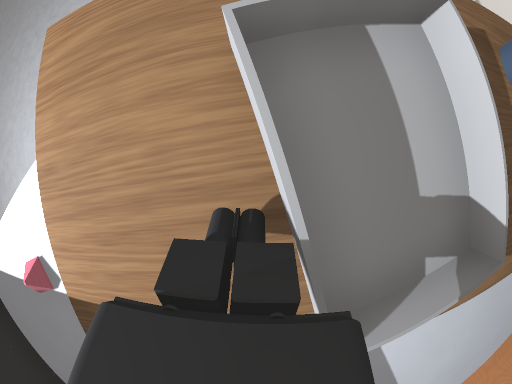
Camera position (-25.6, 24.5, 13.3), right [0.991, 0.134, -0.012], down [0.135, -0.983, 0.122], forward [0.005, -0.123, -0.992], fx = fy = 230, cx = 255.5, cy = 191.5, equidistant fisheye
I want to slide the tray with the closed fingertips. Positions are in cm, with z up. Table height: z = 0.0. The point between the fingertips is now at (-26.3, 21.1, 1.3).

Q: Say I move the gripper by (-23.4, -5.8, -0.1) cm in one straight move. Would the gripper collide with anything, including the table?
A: No.
